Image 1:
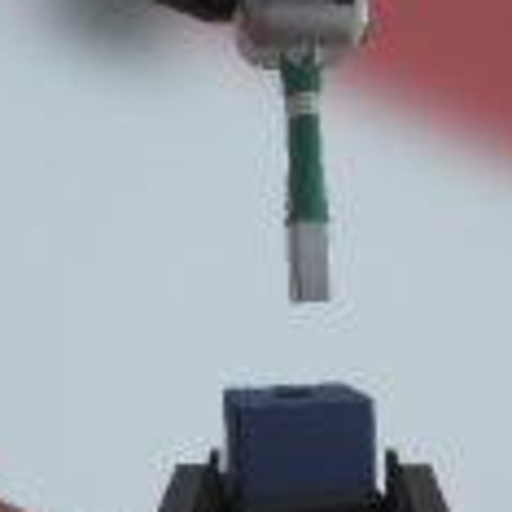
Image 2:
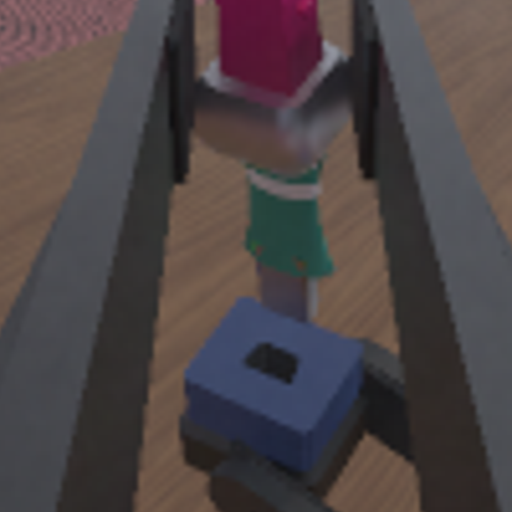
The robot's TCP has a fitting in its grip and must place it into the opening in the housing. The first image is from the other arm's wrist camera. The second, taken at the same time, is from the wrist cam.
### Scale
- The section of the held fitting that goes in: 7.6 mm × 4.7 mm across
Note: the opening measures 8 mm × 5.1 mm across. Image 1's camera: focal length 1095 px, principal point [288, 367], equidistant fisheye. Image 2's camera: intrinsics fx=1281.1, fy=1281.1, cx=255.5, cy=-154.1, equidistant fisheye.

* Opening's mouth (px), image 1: [295, 394]
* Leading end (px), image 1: [310, 302]
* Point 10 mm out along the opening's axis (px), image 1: [292, 318]
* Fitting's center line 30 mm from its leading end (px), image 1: [300, 74]
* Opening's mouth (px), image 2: [273, 361]
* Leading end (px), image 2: [292, 304]
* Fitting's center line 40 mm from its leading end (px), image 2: [273, 83]
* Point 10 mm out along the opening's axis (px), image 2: [273, 319]
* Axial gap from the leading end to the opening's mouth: 12.1 mm
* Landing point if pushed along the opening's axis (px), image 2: [292, 355]
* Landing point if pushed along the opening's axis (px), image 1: [313, 394]
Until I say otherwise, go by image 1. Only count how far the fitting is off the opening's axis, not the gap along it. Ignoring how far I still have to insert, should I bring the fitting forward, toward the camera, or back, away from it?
I should bring it back.
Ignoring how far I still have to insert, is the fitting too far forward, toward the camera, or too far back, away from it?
It's too far forward.
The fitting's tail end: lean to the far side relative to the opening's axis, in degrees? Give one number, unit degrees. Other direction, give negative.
+3
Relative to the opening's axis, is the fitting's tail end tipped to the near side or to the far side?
Far side
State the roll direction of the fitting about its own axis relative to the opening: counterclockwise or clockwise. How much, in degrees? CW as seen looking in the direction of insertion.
0°
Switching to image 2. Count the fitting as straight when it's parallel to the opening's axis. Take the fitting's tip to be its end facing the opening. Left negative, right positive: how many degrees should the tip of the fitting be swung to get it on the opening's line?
-3°
